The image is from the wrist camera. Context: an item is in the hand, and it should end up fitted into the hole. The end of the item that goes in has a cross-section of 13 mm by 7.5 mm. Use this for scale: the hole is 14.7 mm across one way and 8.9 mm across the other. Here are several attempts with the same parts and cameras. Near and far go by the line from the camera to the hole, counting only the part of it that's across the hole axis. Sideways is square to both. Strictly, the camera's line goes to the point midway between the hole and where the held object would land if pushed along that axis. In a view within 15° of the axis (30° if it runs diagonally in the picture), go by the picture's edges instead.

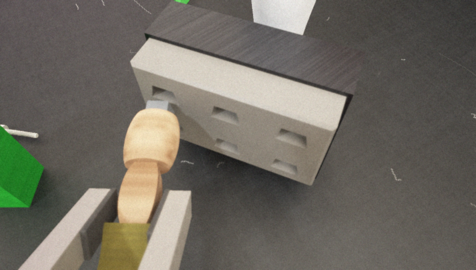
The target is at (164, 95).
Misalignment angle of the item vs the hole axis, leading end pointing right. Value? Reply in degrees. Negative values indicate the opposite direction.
-17.5
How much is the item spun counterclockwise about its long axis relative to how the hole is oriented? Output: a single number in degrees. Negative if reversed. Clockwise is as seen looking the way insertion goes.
-0.7
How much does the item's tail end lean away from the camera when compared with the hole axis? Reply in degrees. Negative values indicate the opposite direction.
-12.6
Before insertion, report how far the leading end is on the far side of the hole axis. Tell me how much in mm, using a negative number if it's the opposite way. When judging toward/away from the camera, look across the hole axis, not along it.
3
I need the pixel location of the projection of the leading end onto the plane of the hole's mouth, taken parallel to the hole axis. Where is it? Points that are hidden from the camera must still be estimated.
(164, 99)

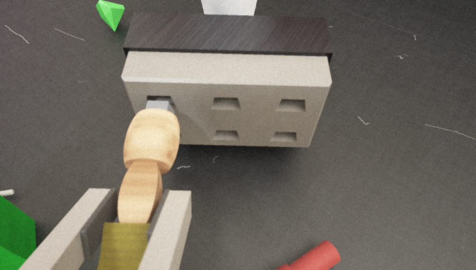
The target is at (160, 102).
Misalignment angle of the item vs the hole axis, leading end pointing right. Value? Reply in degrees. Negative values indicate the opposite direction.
0.0
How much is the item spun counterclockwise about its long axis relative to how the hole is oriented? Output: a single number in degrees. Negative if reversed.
0.0
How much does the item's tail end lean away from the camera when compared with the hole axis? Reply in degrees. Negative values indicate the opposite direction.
0.0
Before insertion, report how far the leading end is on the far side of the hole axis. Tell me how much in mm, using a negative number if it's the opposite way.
0
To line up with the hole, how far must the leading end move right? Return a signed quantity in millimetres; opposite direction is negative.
0
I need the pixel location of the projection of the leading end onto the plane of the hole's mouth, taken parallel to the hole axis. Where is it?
(160, 102)

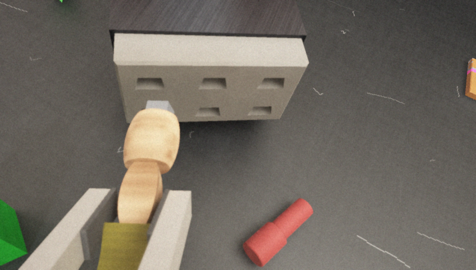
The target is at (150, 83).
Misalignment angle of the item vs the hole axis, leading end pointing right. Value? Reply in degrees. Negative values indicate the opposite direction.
10.2
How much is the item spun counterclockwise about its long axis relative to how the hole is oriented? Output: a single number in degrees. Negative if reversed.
8.6
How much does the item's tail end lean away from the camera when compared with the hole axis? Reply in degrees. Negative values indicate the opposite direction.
-4.5
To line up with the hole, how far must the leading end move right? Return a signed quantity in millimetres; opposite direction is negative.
-4
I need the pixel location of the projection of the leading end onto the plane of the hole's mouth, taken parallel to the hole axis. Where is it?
(158, 83)

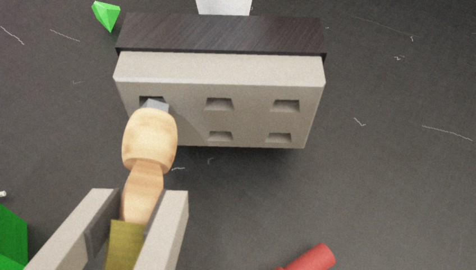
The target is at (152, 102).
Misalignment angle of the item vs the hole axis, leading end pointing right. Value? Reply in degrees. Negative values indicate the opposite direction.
-1.6
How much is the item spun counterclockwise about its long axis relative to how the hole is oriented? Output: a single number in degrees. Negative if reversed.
-25.1
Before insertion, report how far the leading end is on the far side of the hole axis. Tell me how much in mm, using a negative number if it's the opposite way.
1
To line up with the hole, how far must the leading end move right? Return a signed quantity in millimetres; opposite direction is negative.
-2
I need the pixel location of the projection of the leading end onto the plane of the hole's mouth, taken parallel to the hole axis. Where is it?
(157, 104)

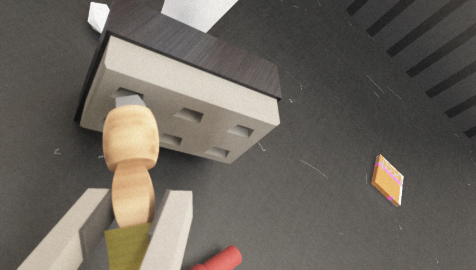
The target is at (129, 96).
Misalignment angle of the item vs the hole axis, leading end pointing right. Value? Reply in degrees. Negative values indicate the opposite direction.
-9.4
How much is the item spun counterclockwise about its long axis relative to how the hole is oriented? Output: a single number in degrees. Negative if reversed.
31.1
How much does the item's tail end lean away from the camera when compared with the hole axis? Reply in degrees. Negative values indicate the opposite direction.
1.0
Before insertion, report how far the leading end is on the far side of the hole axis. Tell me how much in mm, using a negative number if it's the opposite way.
-2
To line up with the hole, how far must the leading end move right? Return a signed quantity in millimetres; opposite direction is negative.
0
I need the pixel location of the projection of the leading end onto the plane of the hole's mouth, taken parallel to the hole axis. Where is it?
(130, 94)

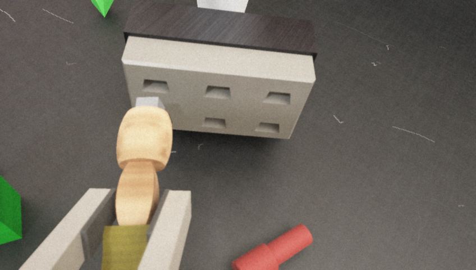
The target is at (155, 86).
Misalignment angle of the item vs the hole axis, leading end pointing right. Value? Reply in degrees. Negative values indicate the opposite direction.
-4.7
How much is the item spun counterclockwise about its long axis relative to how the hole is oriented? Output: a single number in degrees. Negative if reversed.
5.9
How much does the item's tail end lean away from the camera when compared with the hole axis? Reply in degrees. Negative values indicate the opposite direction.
2.2
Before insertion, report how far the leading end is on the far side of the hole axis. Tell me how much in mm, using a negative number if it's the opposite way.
-6
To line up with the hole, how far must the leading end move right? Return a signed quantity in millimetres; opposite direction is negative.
1
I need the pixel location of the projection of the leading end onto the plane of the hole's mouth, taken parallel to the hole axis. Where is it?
(154, 78)

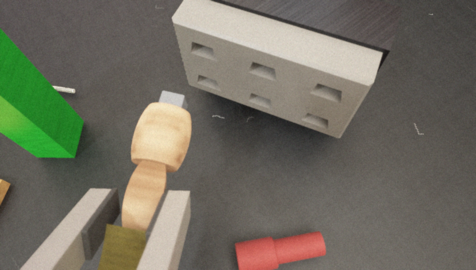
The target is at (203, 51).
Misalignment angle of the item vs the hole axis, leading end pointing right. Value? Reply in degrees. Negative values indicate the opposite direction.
-13.1
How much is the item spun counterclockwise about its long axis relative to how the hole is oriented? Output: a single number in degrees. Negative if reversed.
-10.8
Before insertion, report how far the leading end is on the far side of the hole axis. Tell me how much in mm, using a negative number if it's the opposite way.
-2
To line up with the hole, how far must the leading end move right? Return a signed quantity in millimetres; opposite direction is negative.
1
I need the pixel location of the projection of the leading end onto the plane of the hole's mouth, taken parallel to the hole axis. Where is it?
(202, 48)

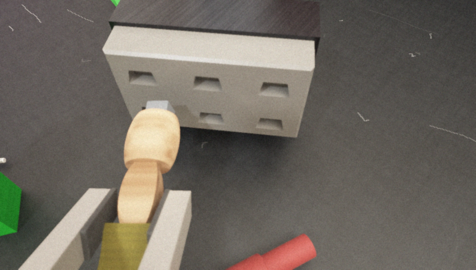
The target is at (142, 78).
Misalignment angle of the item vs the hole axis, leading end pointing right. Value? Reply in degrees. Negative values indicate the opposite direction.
-5.3
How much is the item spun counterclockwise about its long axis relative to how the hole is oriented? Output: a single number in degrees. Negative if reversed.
2.3
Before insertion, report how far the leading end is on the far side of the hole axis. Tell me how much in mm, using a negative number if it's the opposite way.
2
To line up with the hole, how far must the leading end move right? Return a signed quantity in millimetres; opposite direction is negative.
-12
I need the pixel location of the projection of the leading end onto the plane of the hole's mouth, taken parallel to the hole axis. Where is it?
(165, 90)
